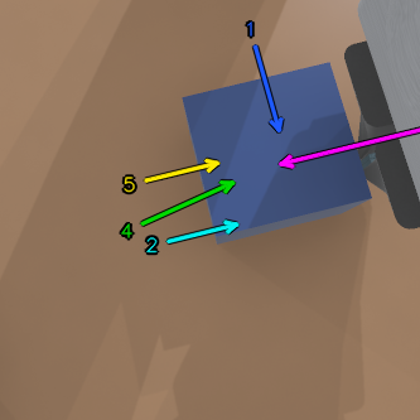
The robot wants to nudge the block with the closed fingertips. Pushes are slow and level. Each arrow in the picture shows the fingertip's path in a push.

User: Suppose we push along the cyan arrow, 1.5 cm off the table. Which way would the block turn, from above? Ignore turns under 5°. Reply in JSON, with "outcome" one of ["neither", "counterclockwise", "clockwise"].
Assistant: {"outcome": "counterclockwise"}
